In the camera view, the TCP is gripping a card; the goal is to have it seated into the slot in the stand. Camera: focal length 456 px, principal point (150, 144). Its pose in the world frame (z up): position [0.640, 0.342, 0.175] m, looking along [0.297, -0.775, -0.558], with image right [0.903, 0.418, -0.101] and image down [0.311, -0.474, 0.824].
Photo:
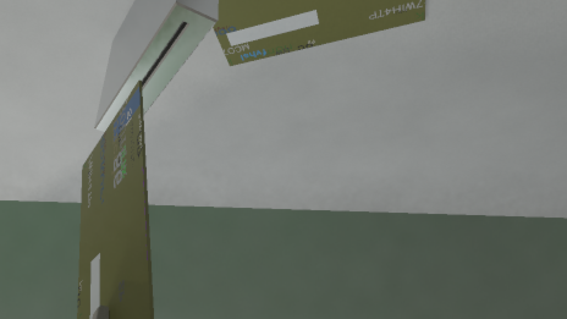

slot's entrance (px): (149, 75)
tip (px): (108, 128)
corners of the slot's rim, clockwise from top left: (182, 25), (185, 26), (123, 114), (120, 113)
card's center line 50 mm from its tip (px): (108, 276)
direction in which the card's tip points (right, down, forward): [-0.05, -0.84, 0.53]
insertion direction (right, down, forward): [0.10, -0.82, 0.56]
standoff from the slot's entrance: 22.5 mm
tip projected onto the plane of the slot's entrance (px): (117, 78)
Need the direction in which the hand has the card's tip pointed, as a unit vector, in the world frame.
[-0.15, -0.03, -0.99]
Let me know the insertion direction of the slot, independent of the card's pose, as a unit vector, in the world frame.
[0.00, 0.00, -1.00]
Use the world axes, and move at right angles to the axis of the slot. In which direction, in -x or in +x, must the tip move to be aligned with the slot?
+x
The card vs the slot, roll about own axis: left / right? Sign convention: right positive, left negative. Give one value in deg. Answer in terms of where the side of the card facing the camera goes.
0
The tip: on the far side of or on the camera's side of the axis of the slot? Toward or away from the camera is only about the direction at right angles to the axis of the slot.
far side
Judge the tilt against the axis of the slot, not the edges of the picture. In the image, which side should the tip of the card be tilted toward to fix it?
Right
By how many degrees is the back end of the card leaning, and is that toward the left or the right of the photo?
9°, toward the right.
